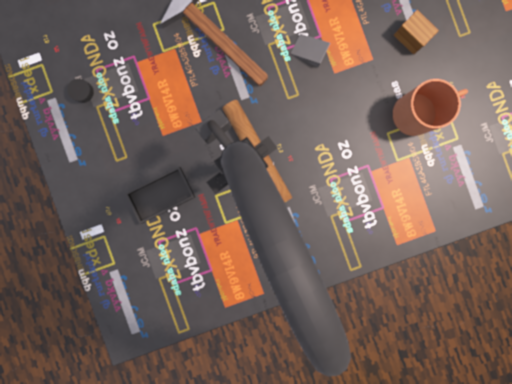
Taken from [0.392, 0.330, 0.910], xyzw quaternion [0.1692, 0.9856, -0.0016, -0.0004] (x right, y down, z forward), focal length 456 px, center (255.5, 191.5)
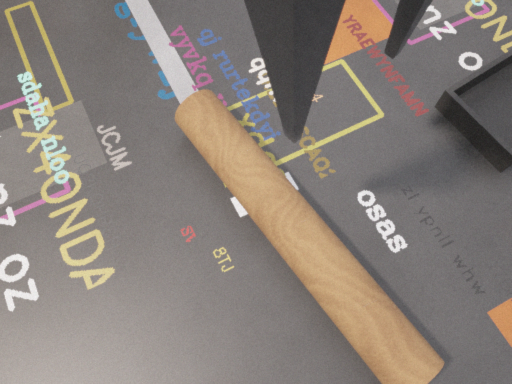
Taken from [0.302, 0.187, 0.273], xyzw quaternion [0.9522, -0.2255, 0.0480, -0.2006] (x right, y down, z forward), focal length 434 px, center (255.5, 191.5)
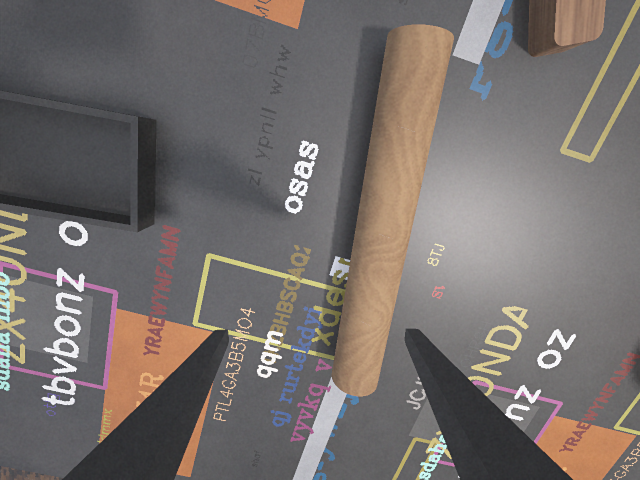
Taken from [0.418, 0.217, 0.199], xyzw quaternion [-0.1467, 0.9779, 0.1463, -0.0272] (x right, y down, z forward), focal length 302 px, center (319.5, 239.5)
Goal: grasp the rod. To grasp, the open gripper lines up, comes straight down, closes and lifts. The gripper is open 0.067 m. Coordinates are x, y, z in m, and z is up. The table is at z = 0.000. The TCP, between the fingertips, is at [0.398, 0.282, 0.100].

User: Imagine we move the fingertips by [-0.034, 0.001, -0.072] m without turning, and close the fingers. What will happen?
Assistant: It slips out of the fingers as they lift.

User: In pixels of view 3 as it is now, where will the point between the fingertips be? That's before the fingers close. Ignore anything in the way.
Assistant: [369, 280]

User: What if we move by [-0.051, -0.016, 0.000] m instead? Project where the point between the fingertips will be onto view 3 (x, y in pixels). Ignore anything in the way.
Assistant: [455, 333]

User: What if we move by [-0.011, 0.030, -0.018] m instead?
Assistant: [320, 370]

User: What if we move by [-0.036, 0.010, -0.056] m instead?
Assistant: [371, 307]

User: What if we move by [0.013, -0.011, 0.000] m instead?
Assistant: [291, 300]

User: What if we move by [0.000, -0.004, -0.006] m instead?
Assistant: [320, 316]

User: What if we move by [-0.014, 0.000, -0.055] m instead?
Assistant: [340, 282]

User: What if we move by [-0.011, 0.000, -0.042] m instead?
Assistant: [337, 292]
